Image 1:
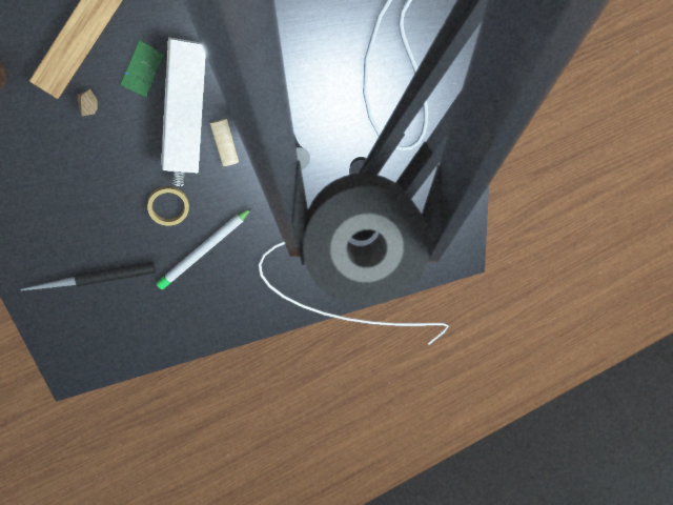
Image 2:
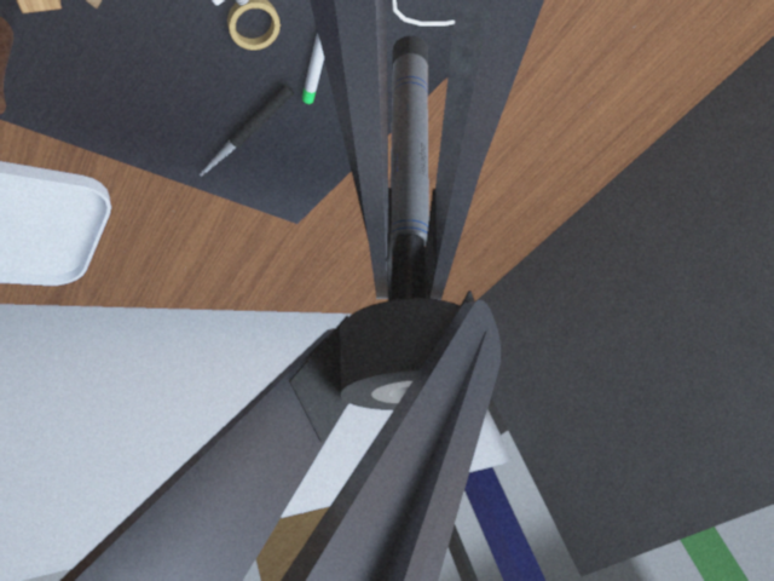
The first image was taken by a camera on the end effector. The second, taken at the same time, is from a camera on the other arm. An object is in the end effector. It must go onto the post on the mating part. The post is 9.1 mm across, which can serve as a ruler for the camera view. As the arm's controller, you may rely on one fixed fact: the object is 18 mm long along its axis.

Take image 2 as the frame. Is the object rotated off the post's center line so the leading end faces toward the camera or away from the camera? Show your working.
Leading end at (407, 325)
10 mm back along its center line: (410, 362)
If it were straight, that would be at (407, 363)
The difference has a component of 0.5 px toward the camera
At about 1.1 px/mm, that's 0.5 / 1.1 = 0.5 mm
Its back end leans asin(0.5 / 10) = 3° that way, so its leading end points away from the camera
Final answer: away
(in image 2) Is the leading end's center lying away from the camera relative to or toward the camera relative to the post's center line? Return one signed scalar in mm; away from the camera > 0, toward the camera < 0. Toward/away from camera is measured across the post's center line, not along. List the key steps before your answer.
Image 2: leading end at (407, 325), post at (408, 319)
Image 1: leading end at (361, 228), post at (361, 227)
Let g be the gap along the axis, d the offset away from image 2's camera, and s the offset to the right in image 2
s ≈ -0.1 mm
In image 2 it looks 1.6 mm out along the axis: 0.94 g + 0.35 d = 1.6
In image 1 it looks 0.4 mm out along the axis: 0.31 g + 0.8 d + 0.51 s = 0.4
Solving: g = 1.7 mm, d = -0.1 mm
Final answer: -0.1
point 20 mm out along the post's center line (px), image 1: (361, 250)
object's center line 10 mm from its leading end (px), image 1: (364, 239)
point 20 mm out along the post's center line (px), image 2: (407, 395)
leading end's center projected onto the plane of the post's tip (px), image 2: (407, 319)
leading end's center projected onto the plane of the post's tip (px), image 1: (361, 226)
